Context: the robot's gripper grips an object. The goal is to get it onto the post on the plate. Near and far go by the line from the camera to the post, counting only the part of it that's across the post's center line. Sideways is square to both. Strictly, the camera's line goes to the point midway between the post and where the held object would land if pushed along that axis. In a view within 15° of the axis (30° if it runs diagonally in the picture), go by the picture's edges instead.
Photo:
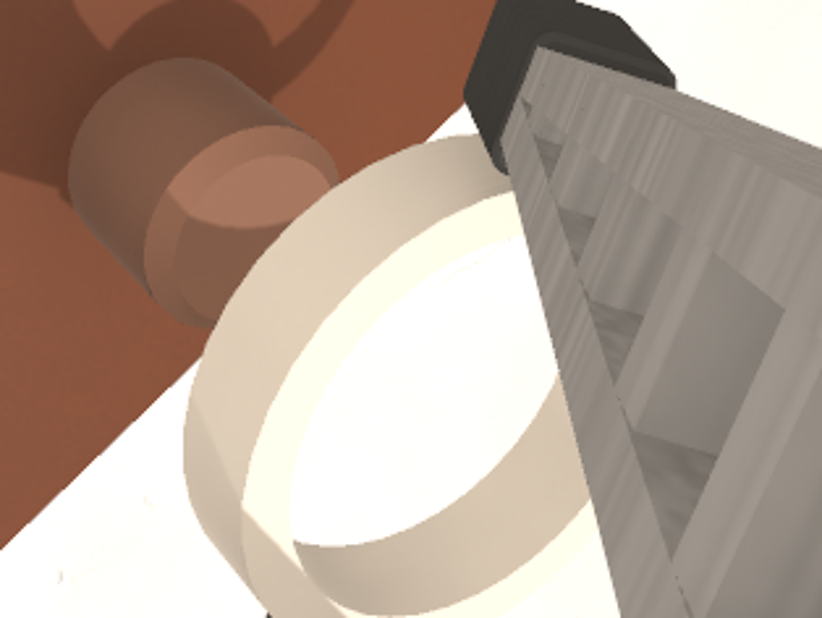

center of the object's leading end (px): (410, 369)
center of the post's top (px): (256, 239)
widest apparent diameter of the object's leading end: 521 px
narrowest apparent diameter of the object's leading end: 343 px
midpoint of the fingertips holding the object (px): (431, 351)
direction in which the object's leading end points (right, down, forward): [-0.50, -0.41, 0.77]
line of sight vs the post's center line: 43 degrees
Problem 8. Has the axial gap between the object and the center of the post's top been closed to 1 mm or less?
no
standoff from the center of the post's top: 29.7 mm
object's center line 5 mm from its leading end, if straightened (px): (450, 405)
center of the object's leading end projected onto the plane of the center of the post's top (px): (216, 193)
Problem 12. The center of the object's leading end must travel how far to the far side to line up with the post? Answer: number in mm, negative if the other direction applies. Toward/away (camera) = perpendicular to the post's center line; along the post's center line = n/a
7.3
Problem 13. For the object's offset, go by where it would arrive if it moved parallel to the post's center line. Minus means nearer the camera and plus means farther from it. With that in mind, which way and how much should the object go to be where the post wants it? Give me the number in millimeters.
+7.3 mm
